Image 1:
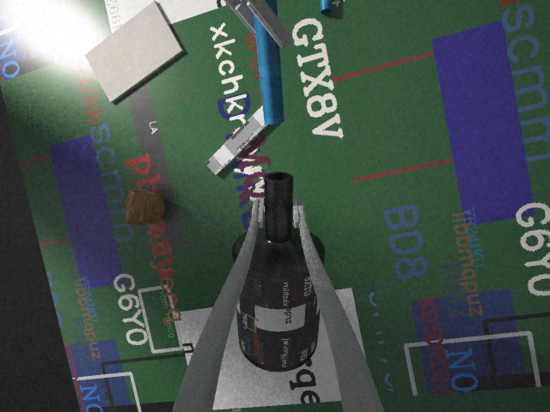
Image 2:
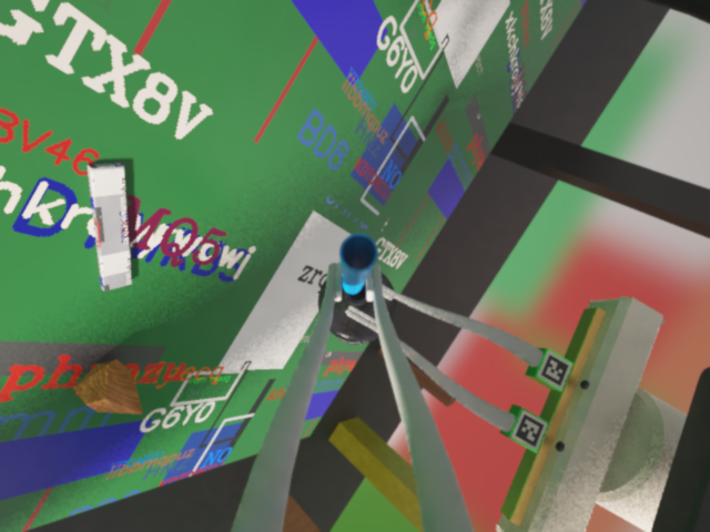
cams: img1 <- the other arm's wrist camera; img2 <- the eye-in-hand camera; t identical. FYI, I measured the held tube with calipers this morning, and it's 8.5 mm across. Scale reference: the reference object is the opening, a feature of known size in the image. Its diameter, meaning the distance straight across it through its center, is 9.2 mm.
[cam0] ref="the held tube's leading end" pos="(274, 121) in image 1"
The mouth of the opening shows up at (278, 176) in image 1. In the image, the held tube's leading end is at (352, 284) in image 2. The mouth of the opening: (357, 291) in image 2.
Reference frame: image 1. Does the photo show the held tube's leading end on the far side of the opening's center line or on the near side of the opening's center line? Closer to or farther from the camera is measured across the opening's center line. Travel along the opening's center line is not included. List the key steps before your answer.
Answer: Tip at (274, 121), opening at (278, 176)
Gap along the axis ≈ 23.7 mm
Pushed straight in, it lands at (274, 175)
Its miss has a component of 1.4 px to the far side
Scale that way ≈ 0.76 px/mm
Offset = 1.4 / 0.76 = 1.8 mm
Answer: far side
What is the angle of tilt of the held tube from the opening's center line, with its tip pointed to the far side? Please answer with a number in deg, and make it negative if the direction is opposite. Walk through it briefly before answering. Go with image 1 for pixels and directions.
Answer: If it were straight, the held tube would be seen about 80° from end-on
It's seen about 76° from end-on
Its back end leans 80 - 76 = 4° to the near side, so its tip points to the far side
Answer: +4
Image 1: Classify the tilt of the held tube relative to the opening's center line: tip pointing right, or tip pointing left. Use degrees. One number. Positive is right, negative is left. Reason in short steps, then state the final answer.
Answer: Tip at (274, 121)
30 mm back along its center line: (267, 40)
If it were straight, that would be at (274, 40)
The difference has a component of 6.3 px left
At about 2.68 px/mm, that's 6.3 / 2.68 = 2.4 mm
Its back end leans asin(2.4 / 30) = 5° that way, so its tip points right
Answer: +5
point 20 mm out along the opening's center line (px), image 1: (278, 131)
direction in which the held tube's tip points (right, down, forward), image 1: [0.08, 0.87, 0.49]
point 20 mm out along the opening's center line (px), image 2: (358, 283)
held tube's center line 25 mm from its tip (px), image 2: (353, 278)
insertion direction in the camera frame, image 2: [0.00, 0.23, 0.97]
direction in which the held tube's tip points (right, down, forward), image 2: [-0.02, 0.13, 0.99]
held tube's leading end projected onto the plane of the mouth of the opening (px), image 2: (352, 293)
